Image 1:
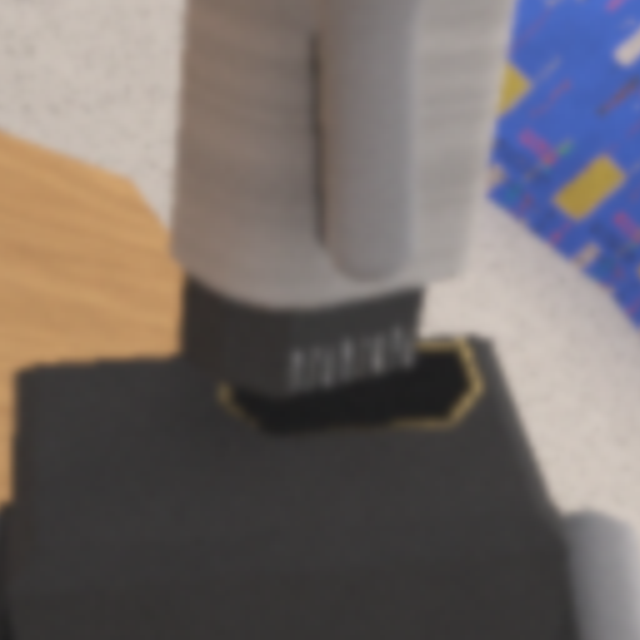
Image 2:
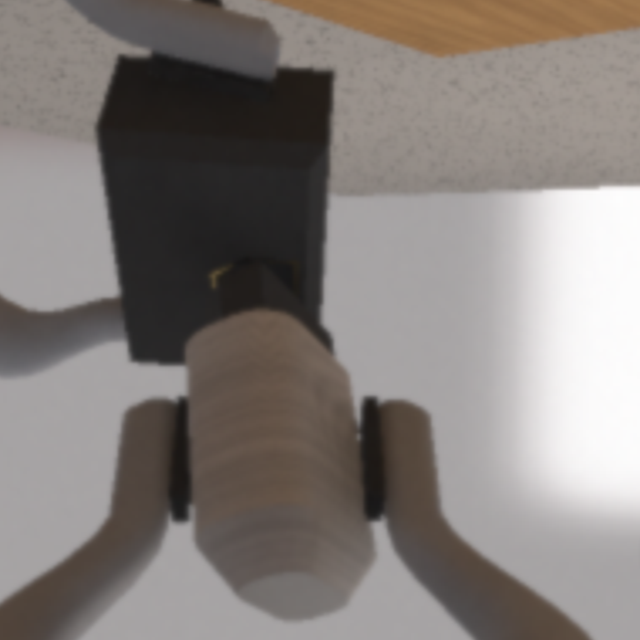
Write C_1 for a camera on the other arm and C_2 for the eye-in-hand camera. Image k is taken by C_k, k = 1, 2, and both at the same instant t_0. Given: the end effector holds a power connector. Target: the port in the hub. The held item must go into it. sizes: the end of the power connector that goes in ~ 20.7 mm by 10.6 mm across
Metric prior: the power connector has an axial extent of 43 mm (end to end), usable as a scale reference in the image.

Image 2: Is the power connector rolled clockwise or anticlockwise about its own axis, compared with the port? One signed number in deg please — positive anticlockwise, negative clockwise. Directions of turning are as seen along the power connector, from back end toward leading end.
+31
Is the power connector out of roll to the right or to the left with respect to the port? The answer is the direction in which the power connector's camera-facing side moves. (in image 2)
left
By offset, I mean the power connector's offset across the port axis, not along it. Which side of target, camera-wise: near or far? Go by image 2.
Near.
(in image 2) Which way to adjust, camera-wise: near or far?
Far.
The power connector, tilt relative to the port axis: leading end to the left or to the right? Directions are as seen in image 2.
left
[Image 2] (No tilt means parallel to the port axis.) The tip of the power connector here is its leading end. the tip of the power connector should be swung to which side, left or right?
right
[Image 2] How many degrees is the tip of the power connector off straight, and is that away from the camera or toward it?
6°, toward the camera
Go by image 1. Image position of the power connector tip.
[311, 357]
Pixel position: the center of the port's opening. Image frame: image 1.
[351, 388]
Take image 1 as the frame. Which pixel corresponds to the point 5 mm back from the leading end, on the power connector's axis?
[318, 303]
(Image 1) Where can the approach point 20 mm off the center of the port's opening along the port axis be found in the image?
[356, 181]
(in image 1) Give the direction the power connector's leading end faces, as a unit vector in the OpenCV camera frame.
[-0.12, 0.86, 0.50]
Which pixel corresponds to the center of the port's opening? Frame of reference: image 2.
[255, 315]
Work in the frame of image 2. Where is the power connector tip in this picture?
[265, 311]
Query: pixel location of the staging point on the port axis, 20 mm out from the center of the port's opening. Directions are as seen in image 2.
[241, 422]
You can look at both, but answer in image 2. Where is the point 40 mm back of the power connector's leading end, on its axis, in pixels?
[292, 575]
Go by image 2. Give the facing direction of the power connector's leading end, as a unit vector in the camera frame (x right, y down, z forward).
[-0.14, -0.83, 0.55]
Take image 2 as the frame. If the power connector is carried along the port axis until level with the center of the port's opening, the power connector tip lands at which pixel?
[266, 299]
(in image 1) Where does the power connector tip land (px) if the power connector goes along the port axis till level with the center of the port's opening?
[311, 379]
